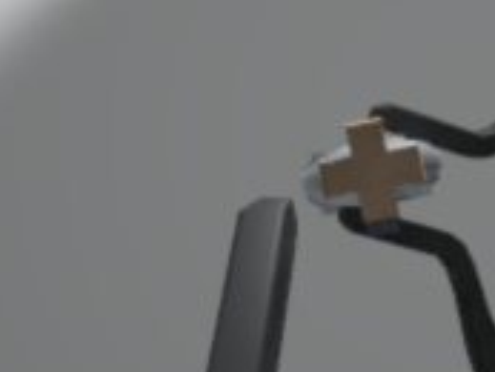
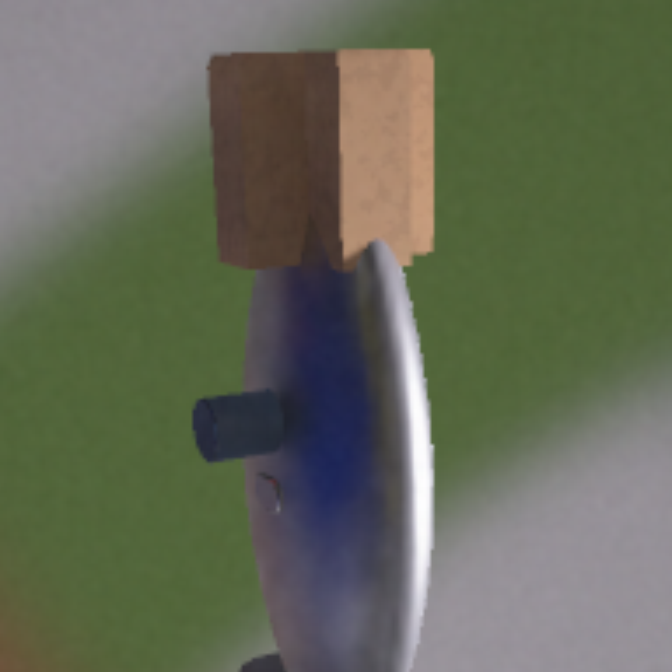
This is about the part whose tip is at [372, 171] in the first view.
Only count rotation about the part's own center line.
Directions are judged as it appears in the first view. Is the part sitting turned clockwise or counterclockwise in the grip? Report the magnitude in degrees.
28 degrees counterclockwise
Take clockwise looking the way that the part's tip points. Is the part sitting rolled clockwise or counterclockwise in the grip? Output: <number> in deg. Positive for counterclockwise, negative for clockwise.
-28
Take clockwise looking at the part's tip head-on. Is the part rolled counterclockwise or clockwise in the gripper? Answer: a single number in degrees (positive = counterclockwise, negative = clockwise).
28
